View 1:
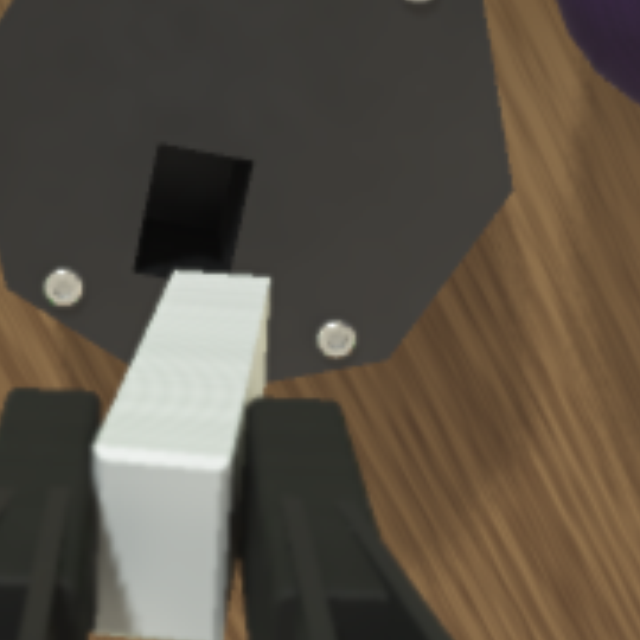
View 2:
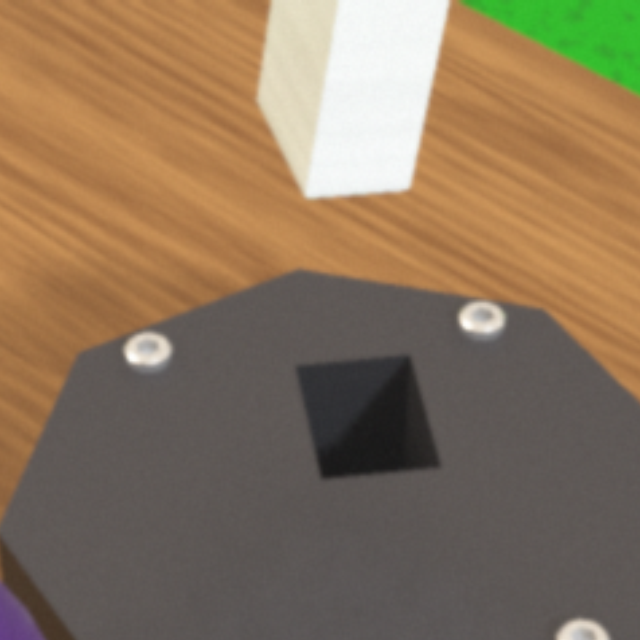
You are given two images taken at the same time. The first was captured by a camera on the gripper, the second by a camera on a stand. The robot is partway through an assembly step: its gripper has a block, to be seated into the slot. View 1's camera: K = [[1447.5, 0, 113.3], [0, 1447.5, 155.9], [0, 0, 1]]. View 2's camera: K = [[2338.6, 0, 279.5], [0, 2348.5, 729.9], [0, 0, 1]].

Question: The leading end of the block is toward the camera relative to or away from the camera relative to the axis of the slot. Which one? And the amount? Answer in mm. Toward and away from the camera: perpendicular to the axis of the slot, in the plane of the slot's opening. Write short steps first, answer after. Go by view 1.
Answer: View 1: tip at x=219, y=340, slot at x=192, y=217
View 2: tip at x=330, y=150, slot at x=366, y=415
Let g be the gap along the axis, d the offset away from view 1's camera, and s the offset to the right in view 1
s ≈ 2.3 mm
In view 1 it looks 16.9 mm out along the axis: 0.26 g + 0.97 d - 0.02 s = 16.9
In view 2 it looks 31.0 mm out along the axis: 0.74 g + 0.59 d - 0.31 s = 31.0
Solving: g = 36.8 mm, d = 7.6 mm
Answer: away, 7.6 mm
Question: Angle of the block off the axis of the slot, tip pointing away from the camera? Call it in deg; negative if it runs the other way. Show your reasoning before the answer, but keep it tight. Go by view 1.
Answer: Tip at x=219, y=340
50 mm back along its center line: x=175, y=491
If it were straight, that would be at x=236, y=505
The difference has a component of 17.7 px toward the camera
At about 9.01 px/mm, that's 17.7 / 9.01 = 2.0 mm
Its rear end leans asin(2.0 / 50) = 2° that way, so its tip points away from the camera
Answer: 2
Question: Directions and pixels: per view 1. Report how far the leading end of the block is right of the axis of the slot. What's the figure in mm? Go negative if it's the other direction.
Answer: 2.3
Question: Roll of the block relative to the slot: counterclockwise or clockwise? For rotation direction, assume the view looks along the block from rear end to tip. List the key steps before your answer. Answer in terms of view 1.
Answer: Across its tip, its midline runs from x=178, y=337 to x=260, y=343
Matched to the slot, that would run from x=179, y=330 to x=259, y=349
So it's rolled about 9° counterclockwise
Answer: counterclockwise
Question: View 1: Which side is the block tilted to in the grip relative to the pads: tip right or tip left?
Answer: right
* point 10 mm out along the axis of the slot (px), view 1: x=193, y=234
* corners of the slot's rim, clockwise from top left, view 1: x=158, y=143, x=254, y=161, x=226, y=290, x=132, y=272
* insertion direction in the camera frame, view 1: [0.04, -0.22, 0.98]
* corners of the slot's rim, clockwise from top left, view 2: x=294, y=365, x=410, y=354, x=441, y=467, x=321, y=479
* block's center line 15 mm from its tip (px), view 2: x=350, y=39
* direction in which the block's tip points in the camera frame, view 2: [-0.13, 0.65, 0.75]
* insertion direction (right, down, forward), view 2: [-0.01, 0.64, 0.76]
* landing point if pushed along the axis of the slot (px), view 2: x=324, y=383
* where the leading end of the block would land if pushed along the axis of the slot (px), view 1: x=211, y=263
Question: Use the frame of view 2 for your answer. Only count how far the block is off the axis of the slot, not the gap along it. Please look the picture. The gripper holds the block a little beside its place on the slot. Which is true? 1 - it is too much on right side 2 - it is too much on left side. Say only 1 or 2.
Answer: 2
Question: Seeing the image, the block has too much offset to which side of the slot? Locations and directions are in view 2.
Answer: The left
